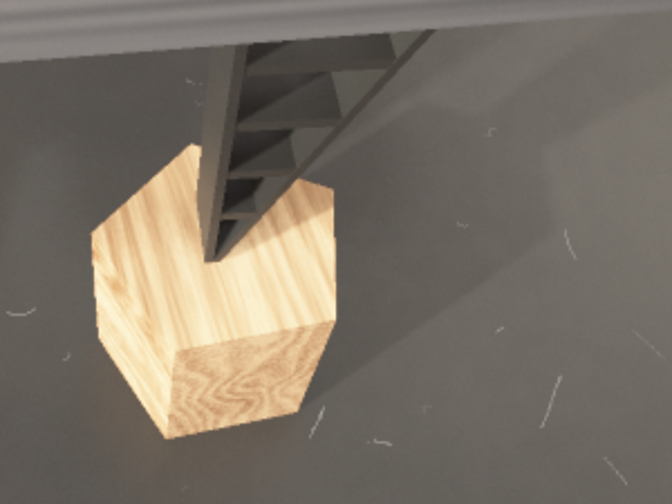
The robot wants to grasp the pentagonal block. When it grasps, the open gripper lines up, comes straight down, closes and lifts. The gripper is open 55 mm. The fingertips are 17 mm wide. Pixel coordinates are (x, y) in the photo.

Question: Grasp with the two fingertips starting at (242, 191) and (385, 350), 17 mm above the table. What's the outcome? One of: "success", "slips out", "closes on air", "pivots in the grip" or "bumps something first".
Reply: slips out
